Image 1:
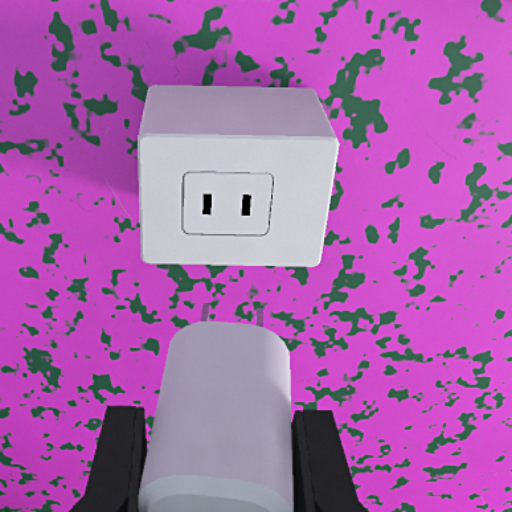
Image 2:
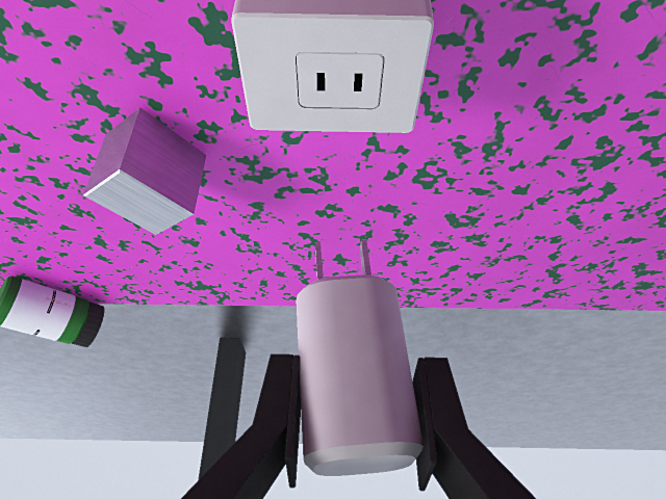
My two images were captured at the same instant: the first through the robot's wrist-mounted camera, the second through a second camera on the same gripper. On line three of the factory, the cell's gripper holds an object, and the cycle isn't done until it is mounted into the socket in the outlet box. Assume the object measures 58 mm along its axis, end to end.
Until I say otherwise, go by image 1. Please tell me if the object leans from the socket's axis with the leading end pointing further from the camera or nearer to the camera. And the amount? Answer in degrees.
0 degrees
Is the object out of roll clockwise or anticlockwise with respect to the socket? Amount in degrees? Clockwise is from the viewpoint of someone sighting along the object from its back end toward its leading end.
0 degrees
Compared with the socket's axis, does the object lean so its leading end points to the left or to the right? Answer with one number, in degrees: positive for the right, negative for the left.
6
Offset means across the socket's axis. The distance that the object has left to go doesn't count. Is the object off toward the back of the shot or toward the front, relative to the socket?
Toward the front
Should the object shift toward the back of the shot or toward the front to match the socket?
Toward the back
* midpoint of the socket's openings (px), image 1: [226, 204]
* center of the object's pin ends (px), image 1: [232, 315]
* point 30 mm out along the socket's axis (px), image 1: [230, 254]
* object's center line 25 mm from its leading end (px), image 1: [225, 391]
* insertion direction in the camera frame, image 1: [0.02, -0.57, 0.82]
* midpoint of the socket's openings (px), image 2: [339, 82]
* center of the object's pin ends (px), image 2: [340, 246]
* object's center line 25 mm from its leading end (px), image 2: [349, 328]
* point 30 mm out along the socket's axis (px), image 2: [338, 146]
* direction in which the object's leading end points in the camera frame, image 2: [-0.08, -0.83, 0.55]
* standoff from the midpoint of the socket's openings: 64 mm
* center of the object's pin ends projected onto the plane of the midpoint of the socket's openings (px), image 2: [342, 93]
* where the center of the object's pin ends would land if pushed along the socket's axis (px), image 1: [223, 192]
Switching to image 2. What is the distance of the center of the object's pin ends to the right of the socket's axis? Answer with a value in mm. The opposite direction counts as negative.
1
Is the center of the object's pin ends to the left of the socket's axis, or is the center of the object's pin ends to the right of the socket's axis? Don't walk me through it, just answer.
right
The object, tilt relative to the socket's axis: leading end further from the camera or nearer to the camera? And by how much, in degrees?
1 degree further
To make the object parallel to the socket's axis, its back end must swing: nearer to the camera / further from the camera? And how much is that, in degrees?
1 degree further
